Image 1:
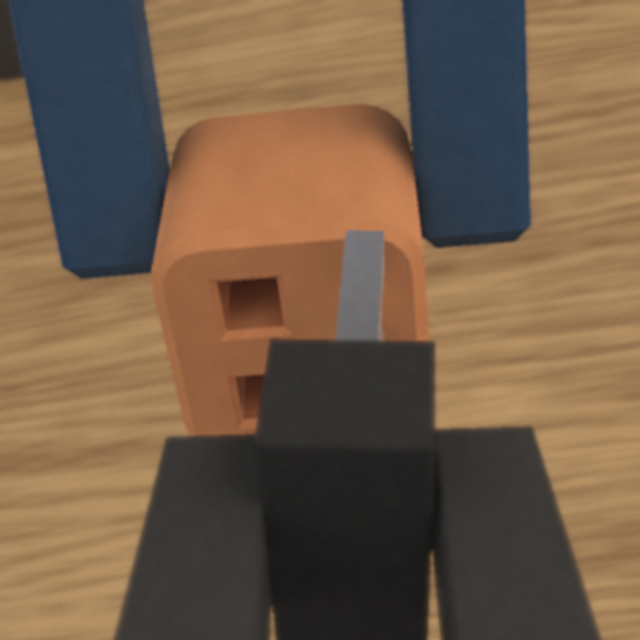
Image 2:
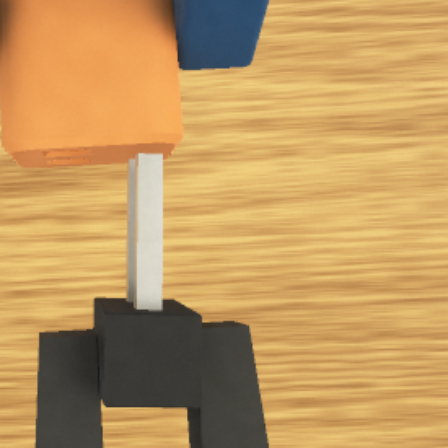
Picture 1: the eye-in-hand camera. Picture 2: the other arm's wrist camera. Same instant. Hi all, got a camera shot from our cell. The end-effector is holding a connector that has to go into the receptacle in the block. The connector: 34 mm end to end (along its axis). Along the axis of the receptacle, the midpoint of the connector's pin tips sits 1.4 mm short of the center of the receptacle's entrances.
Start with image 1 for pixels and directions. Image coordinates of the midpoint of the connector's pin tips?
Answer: (366, 296)
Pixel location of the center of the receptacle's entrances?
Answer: (259, 356)
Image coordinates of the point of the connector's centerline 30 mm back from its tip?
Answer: (350, 523)
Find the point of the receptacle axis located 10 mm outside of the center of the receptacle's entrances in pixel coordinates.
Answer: (255, 418)
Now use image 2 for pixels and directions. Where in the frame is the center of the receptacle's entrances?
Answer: (68, 157)
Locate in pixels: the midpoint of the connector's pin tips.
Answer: (144, 157)
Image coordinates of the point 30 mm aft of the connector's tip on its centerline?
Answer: (142, 363)
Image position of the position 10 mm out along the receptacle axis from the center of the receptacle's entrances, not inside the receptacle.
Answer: (71, 221)
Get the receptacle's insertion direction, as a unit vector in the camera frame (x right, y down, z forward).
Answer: [-0.05, -0.98, 0.21]
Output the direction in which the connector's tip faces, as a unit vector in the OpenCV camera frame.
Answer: [0.02, -0.99, 0.17]
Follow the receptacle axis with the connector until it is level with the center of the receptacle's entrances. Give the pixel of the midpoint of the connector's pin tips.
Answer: (143, 148)
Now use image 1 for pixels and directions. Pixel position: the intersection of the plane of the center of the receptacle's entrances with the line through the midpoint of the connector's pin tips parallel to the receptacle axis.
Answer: (365, 288)
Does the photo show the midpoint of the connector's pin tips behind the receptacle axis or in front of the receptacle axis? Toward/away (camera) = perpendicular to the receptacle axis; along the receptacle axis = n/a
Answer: In front
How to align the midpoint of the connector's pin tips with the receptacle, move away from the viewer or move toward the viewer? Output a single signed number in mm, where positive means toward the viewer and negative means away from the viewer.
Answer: -8.5
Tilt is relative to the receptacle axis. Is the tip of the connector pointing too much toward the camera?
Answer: Yes
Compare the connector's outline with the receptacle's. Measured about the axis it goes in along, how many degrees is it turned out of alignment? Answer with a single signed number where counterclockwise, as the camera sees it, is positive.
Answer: -4 degrees
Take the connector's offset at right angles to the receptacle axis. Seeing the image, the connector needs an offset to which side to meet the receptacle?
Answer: The left
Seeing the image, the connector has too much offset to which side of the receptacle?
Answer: The right
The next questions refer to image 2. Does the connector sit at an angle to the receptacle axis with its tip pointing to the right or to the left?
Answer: Right
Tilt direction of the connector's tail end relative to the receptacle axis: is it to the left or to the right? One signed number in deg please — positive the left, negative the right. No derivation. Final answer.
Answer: 4
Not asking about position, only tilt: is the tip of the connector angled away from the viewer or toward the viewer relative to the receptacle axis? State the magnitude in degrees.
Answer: Toward, 2°
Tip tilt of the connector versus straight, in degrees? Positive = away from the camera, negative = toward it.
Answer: -2°
